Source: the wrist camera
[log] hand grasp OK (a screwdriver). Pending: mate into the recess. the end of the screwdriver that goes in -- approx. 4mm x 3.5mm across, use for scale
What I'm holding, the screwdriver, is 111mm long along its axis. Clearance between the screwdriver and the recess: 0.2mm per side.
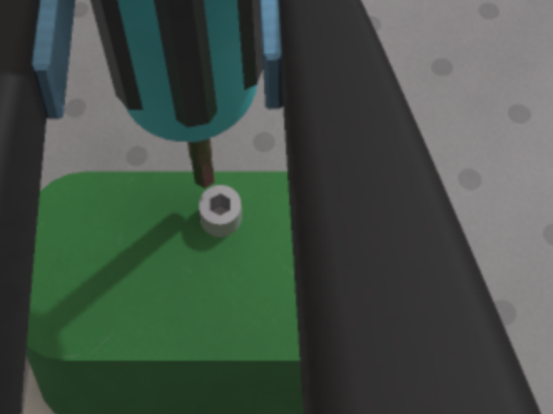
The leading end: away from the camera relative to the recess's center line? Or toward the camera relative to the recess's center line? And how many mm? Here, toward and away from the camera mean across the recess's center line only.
Away, 3.7 mm

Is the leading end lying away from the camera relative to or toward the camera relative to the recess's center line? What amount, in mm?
Away, 3.7 mm

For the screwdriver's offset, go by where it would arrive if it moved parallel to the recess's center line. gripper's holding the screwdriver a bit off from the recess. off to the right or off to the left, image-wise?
to the left

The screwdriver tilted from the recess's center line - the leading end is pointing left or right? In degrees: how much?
Right, 2°

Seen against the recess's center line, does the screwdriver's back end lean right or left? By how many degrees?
Left, 2°

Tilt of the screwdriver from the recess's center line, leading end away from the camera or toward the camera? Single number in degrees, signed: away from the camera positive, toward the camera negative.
5

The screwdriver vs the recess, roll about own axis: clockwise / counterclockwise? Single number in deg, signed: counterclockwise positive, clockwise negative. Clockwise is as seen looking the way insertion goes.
4

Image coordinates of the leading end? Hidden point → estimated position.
(204, 178)

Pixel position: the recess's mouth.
(220, 204)

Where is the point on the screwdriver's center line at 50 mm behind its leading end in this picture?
(181, 33)

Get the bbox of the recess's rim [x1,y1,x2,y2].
[209, 193, 230, 215]

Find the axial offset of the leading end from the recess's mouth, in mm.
2.8 mm

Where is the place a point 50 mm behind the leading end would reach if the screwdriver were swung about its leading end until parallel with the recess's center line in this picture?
(194, 8)

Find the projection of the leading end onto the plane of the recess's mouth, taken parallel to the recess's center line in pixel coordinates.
(205, 186)

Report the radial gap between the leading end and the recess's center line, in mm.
4.5 mm
